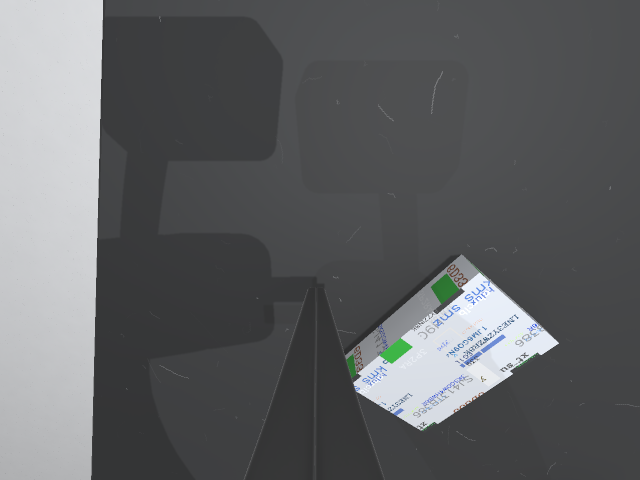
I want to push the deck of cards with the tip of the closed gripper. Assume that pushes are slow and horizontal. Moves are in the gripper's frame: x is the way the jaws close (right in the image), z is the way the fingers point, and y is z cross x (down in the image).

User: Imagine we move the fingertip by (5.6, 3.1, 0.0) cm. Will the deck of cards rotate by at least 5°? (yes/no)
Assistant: no

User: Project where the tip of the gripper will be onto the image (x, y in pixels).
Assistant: (428, 343)
